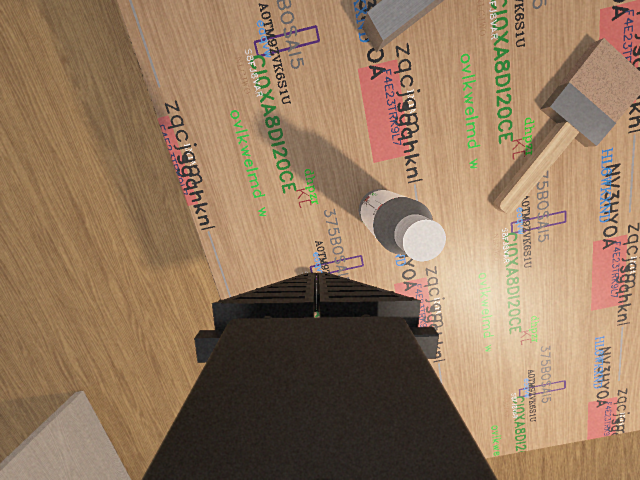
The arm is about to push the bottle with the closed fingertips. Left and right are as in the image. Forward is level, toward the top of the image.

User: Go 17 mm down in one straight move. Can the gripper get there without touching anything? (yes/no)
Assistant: yes
